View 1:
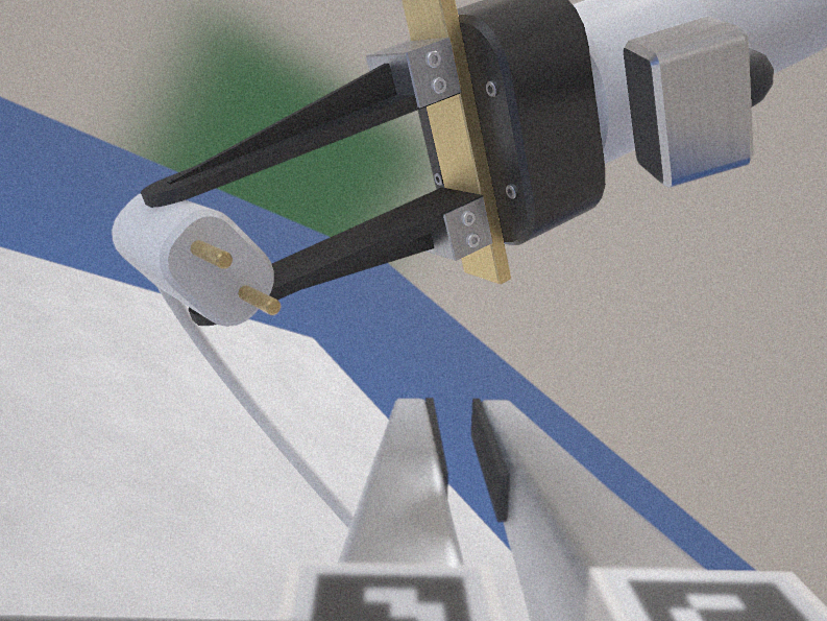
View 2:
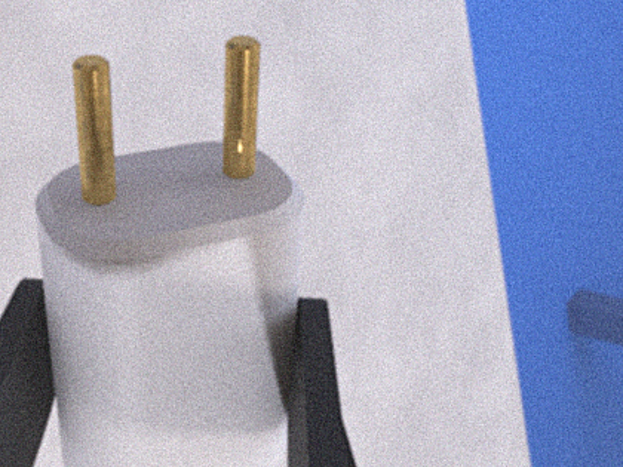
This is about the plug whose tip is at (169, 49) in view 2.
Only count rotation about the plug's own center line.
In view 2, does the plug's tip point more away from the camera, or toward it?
toward

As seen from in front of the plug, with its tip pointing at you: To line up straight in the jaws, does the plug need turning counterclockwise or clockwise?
clockwise

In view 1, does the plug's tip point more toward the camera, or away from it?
toward
